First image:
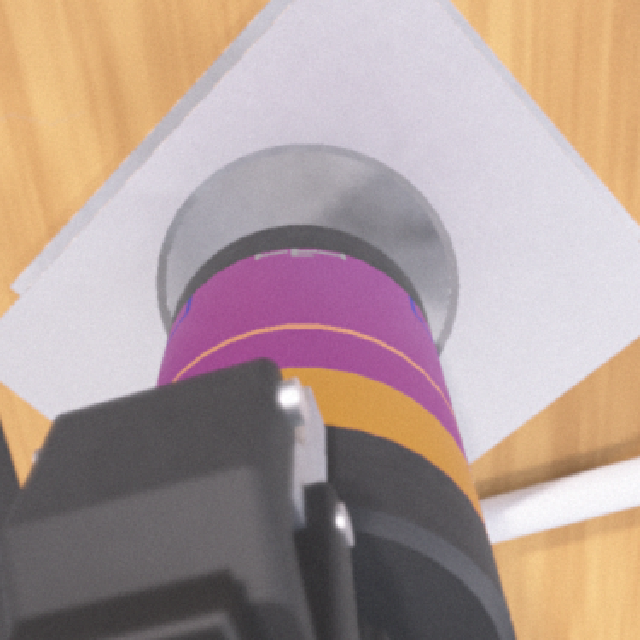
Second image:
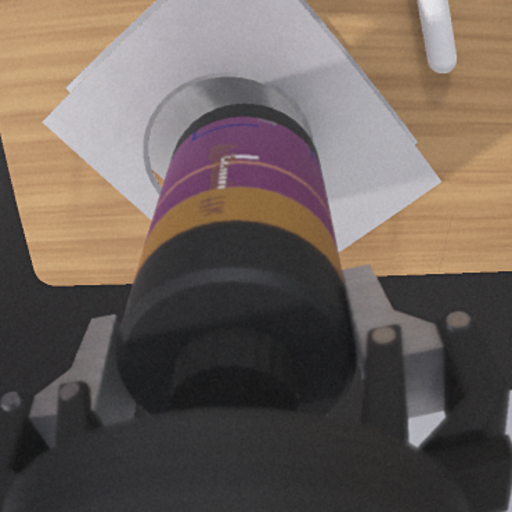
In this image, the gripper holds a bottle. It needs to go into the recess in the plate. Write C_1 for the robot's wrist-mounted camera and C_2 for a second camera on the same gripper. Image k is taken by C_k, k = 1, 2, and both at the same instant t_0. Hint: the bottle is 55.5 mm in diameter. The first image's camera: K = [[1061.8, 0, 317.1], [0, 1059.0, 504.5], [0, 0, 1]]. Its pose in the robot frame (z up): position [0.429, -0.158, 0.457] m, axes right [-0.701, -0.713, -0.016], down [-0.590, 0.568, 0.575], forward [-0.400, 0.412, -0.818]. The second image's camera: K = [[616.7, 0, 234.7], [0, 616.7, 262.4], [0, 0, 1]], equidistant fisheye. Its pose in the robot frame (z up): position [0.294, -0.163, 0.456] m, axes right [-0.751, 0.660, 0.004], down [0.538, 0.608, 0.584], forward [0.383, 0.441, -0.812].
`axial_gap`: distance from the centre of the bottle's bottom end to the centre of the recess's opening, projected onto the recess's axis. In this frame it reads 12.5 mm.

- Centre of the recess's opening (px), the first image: [307, 296]
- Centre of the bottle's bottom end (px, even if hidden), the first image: [300, 348]
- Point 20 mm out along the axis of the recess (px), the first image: [305, 336]
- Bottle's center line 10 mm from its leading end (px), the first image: [300, 369]
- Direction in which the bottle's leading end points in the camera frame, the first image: [-0.02, -0.54, 0.84]
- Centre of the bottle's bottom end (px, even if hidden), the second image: [245, 172]
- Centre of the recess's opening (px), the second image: [228, 153]
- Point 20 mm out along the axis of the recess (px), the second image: [227, 177]
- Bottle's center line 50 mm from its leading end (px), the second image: [242, 242]
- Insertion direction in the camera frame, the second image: [0.00, -0.58, 0.81]
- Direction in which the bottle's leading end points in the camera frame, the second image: [0.04, -0.55, 0.83]
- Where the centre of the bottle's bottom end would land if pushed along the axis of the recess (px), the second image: [244, 157]
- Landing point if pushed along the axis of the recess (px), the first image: [301, 323]
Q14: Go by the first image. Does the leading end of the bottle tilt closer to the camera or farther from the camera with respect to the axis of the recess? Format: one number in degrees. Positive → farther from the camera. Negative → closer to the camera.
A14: +3
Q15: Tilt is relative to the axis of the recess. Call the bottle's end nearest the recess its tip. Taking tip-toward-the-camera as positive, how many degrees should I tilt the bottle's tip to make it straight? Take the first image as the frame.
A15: 3 degrees
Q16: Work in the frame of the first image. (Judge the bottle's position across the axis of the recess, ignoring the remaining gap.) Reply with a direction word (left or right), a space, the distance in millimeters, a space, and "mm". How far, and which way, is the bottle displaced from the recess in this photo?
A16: left 0.9 mm
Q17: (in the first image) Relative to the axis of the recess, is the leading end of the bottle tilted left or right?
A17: Left
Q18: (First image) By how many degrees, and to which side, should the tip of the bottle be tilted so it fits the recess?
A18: 2° to the right
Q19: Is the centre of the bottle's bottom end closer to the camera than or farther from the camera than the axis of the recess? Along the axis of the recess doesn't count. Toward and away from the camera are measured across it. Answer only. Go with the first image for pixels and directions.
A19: Farther
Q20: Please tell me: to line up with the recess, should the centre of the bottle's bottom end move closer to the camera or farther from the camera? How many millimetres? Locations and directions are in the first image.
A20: Closer, 6.6 mm
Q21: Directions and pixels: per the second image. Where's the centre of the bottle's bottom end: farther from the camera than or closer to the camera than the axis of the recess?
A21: Farther
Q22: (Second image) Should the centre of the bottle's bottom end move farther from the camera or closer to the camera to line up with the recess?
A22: Closer
